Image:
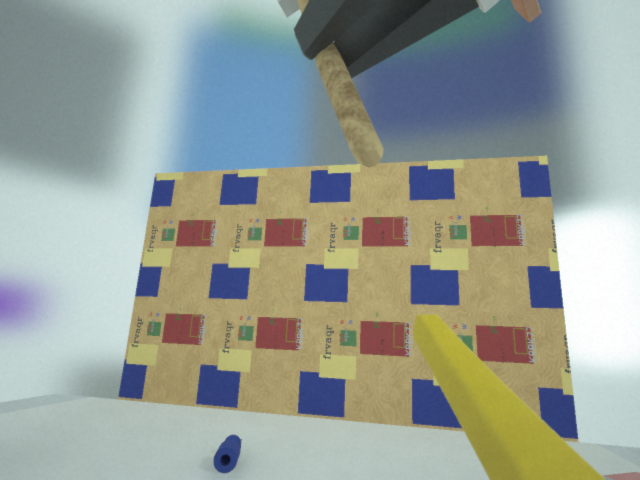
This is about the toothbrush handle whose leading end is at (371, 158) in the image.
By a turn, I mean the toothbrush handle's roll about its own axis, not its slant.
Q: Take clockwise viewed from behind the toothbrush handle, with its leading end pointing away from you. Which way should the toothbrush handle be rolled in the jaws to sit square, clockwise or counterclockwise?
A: clockwise
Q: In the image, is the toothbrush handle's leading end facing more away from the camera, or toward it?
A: toward
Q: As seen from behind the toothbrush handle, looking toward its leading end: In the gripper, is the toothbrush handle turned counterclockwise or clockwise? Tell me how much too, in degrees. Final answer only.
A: counterclockwise, 16°
